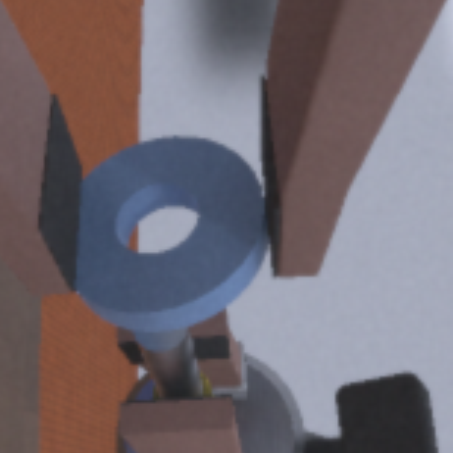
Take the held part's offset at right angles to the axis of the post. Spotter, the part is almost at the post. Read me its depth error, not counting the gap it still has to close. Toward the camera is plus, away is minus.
-5.0 mm
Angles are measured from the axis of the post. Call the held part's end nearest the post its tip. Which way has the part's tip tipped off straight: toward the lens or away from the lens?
Toward the lens, by 5°.
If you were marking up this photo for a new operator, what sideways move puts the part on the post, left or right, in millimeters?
Left, 4.6 mm
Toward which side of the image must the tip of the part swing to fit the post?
Left
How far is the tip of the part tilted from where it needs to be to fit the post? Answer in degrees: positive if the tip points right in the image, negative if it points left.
+8°
